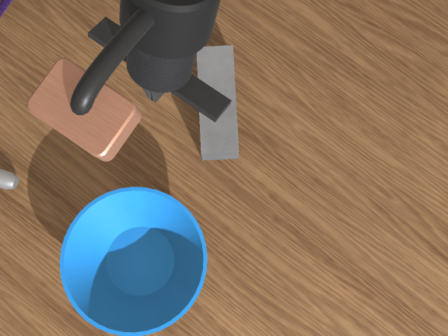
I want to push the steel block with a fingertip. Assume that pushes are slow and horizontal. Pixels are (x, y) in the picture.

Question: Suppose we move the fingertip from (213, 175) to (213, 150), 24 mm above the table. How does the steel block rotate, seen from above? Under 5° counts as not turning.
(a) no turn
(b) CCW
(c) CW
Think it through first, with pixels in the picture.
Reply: In the picture, it goes mostly up.
The center of mass is at (217, 103).
The push's line passes through the center of mass.
Pushing up, through the center of mass, slides it with almost no turn.
Answer: a
